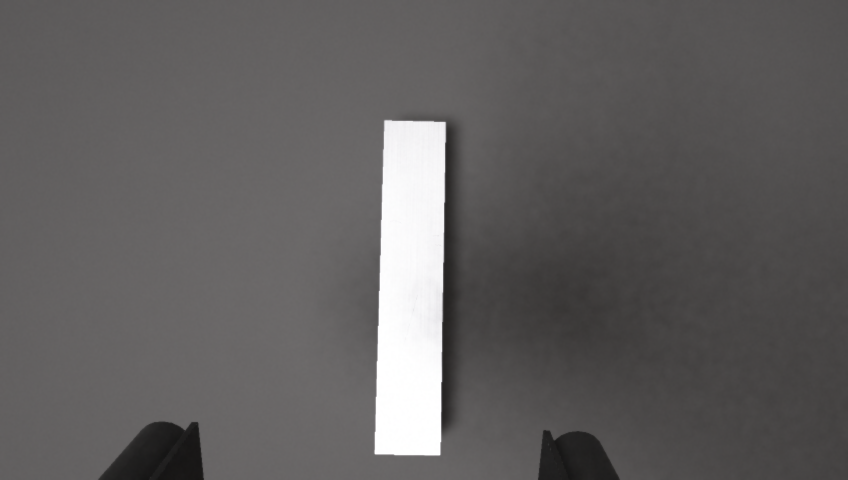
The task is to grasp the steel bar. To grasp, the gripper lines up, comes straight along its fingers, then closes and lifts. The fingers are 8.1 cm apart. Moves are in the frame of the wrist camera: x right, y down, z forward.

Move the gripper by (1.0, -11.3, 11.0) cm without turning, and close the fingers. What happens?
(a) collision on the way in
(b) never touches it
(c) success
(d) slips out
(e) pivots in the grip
b

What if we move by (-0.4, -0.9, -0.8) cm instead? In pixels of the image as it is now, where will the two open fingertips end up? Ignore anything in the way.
(168, 438) and (527, 446)

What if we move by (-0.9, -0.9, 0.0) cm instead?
(167, 424) and (503, 432)

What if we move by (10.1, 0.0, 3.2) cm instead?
(580, 416) and (843, 422)
